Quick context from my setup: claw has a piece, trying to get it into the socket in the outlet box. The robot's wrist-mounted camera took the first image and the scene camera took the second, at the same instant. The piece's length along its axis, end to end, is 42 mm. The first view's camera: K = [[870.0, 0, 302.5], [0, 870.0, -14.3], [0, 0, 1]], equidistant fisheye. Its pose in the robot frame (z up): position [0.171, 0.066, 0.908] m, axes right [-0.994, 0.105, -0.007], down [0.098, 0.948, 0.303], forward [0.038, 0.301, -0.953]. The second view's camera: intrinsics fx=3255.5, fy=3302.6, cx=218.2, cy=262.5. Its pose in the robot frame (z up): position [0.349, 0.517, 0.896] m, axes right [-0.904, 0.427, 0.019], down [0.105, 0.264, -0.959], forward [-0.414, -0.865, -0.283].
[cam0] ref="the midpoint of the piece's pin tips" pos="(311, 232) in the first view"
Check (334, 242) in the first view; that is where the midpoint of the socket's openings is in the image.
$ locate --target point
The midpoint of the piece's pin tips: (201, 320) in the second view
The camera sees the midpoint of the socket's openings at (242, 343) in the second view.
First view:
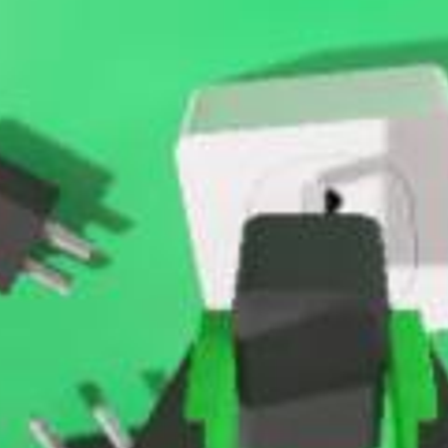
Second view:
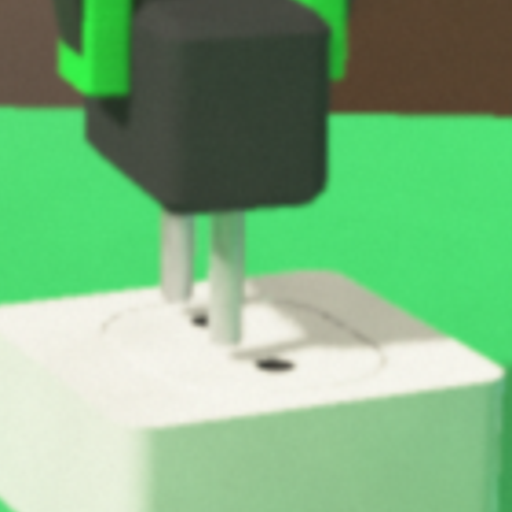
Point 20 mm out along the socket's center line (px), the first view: (336, 307)
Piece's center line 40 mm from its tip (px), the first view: (311, 379)
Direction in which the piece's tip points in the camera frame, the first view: [0.01, -0.30, 0.95]
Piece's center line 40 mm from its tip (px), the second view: (205, 9)
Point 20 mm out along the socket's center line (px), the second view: (245, 189)
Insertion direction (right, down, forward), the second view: [-0.02, 0.96, 0.28]
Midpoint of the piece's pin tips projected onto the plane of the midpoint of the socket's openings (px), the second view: (200, 337)
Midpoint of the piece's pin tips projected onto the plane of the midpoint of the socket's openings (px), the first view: (311, 226)
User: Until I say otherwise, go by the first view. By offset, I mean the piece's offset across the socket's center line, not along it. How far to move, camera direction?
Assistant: 4.0 mm away from the camera.
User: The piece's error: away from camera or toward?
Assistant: Toward the camera.
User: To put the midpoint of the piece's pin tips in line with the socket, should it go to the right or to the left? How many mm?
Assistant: Right, 4.2 mm
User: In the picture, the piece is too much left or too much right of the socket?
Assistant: Too much left
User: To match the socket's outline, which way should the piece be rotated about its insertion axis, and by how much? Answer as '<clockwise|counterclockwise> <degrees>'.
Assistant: counterclockwise 5.9
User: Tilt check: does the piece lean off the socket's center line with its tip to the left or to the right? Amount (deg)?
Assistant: Right, 0.2 degrees
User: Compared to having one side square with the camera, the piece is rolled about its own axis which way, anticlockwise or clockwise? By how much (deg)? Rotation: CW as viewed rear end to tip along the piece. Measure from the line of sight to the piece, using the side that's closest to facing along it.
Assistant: 0.0 degrees
